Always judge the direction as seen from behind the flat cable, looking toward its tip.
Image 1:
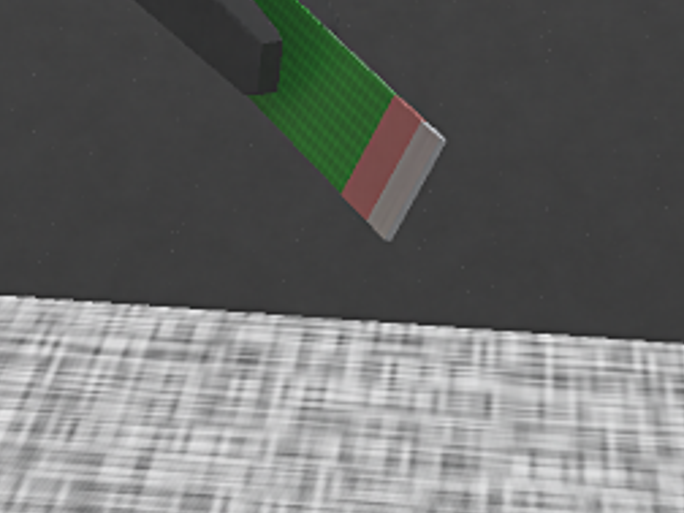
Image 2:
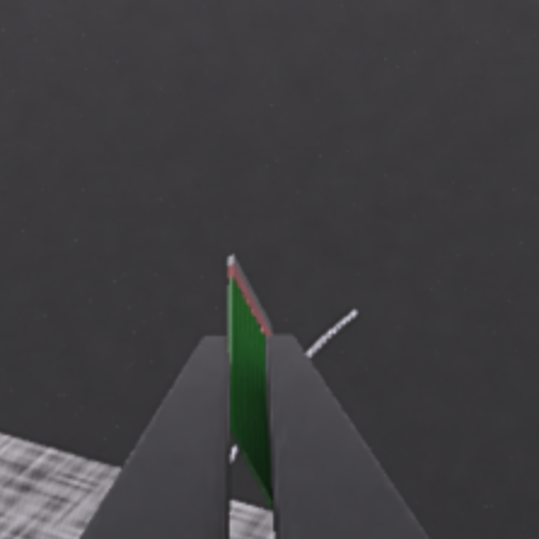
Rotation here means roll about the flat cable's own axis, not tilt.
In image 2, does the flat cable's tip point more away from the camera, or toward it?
away
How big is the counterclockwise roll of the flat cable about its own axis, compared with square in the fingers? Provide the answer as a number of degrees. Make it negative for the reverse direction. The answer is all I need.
26
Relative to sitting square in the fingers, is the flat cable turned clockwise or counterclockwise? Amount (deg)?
counterclockwise, 26°
